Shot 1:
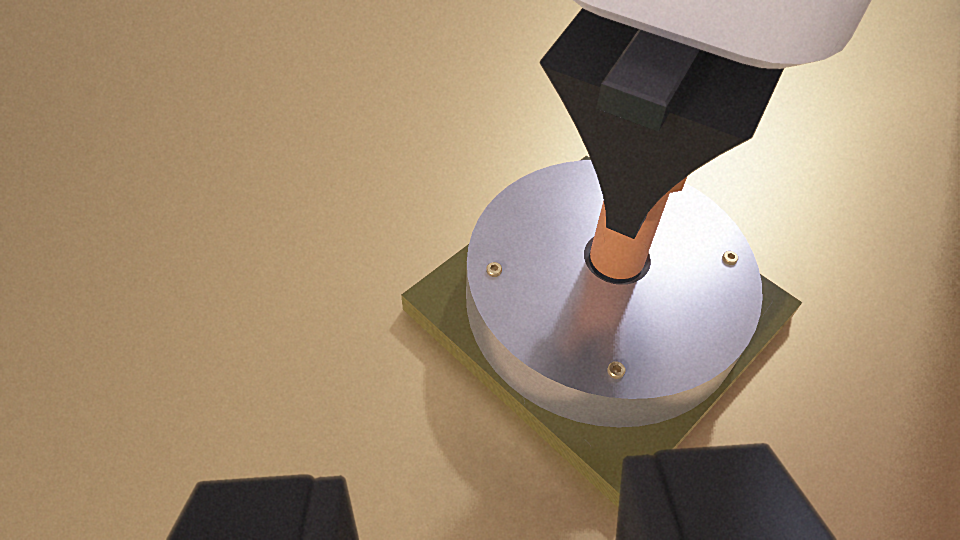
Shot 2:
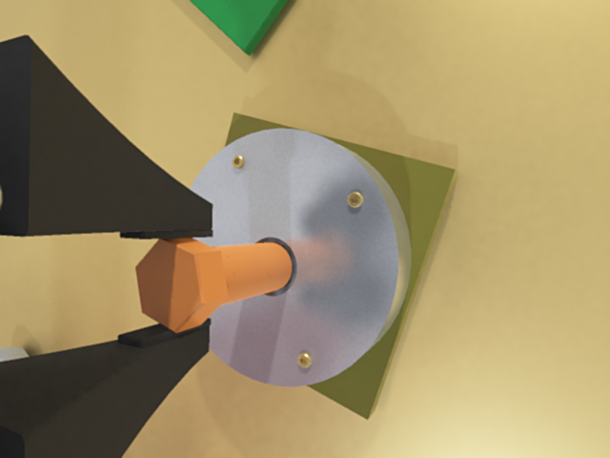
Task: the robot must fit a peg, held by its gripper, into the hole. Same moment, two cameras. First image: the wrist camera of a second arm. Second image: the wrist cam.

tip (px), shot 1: (617, 256)
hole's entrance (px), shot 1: (617, 257)
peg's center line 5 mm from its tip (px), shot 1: (620, 246)
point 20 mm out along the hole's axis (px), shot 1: (631, 212)
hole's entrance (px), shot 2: (270, 266)
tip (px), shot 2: (270, 266)
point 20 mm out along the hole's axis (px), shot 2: (234, 272)
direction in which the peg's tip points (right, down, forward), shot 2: [0.44, -0.01, 0.90]
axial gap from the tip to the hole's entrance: 0.2 mm
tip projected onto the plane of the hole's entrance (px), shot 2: (270, 266)
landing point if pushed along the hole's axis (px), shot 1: (617, 257)
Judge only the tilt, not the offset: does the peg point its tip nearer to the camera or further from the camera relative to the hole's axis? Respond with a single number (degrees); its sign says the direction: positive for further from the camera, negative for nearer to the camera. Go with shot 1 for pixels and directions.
0
